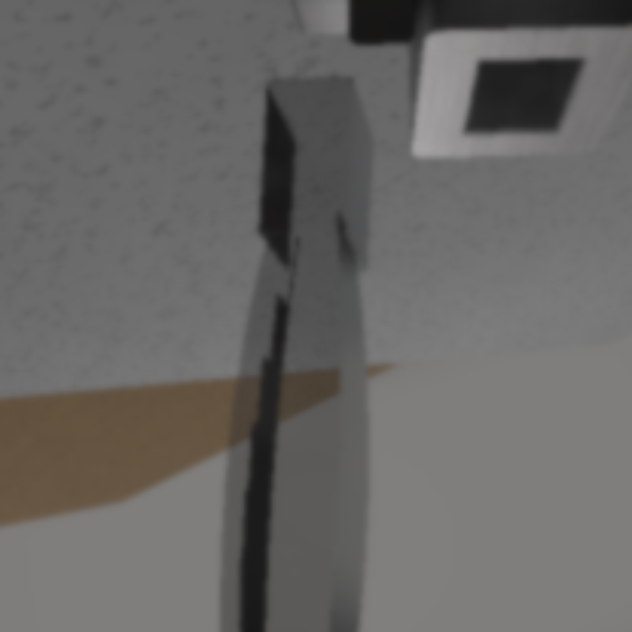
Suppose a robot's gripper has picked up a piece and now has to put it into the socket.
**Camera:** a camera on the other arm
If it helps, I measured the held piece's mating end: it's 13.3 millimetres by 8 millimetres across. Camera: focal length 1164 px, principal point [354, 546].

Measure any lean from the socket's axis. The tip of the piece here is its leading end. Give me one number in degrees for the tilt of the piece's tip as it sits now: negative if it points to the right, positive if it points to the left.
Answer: -5°
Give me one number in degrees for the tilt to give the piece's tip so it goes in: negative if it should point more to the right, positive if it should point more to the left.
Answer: +5°
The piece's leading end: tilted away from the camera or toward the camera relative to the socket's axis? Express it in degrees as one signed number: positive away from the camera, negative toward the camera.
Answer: -3
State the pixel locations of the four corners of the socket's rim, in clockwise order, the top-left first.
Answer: [481, 62], [584, 59], [556, 132], [465, 134]
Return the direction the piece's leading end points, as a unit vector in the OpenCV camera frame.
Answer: [0.05, -1.00, 0.04]
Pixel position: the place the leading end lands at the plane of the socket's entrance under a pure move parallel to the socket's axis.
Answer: [323, 98]
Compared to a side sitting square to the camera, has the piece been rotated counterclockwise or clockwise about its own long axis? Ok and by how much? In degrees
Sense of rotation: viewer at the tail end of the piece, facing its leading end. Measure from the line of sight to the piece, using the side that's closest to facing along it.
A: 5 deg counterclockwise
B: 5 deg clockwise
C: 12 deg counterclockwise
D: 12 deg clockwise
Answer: C
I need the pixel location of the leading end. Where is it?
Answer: [323, 106]
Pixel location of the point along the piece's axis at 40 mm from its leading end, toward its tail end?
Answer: [300, 520]
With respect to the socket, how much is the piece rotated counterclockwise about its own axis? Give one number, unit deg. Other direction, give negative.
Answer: 9
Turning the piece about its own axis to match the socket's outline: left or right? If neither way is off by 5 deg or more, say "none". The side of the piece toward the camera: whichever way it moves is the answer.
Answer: Right
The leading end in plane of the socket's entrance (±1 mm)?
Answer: Yes
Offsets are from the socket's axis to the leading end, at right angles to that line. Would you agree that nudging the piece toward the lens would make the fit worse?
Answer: Yes
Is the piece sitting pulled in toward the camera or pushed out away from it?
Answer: Pulled in toward the camera, 2.6 mm.
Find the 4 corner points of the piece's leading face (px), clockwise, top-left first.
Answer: [270, 77], [352, 76], [371, 131], [297, 132]
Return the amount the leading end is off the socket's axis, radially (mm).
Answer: 19.3 mm
